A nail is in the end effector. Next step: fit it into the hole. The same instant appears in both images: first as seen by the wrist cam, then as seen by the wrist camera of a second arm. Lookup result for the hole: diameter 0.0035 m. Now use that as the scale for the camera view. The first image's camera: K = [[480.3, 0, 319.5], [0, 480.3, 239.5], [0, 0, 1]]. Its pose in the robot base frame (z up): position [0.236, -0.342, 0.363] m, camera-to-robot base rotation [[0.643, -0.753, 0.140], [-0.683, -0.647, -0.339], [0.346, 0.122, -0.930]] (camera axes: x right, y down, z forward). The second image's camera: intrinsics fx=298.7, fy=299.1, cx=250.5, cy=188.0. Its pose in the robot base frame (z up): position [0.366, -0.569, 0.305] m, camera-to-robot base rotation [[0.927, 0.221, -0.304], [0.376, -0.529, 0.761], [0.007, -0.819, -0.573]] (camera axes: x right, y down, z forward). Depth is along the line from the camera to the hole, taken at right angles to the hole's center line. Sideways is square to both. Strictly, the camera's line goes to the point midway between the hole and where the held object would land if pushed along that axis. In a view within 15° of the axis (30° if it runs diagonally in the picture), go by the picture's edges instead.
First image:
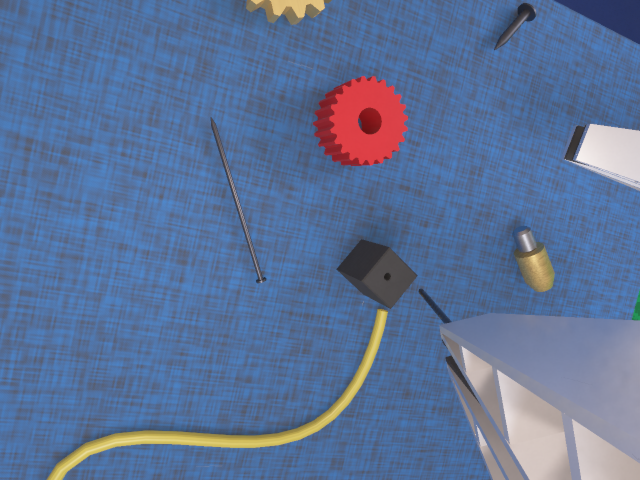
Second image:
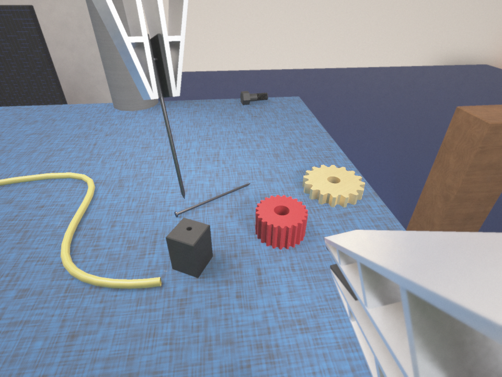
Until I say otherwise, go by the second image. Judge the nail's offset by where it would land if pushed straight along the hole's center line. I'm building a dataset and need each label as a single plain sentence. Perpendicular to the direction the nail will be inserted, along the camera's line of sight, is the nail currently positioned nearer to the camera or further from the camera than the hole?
It is positioned nearer to the camera.
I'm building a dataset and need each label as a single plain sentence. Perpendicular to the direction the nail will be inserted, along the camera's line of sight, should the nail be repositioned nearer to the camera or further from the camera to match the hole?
It should be repositioned further from the camera.
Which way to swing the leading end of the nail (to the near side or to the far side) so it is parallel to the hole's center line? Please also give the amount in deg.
19° to the far side
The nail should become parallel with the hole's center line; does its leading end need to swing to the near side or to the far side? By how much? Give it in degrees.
19° to the far side
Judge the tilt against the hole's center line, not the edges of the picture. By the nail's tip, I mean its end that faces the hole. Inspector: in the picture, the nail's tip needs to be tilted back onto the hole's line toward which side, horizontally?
Left
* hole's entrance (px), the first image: (387, 276)
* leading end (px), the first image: (419, 289)
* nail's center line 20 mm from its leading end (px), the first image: (431, 303)
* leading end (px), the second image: (184, 198)
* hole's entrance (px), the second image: (189, 228)
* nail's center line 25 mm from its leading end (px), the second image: (175, 158)
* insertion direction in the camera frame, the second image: [-0.01, 0.82, 0.57]
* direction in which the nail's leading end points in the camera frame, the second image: [0.14, 0.94, 0.31]
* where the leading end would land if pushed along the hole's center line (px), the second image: (189, 229)
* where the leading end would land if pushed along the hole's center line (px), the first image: (390, 277)
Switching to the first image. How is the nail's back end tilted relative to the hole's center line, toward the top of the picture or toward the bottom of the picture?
down
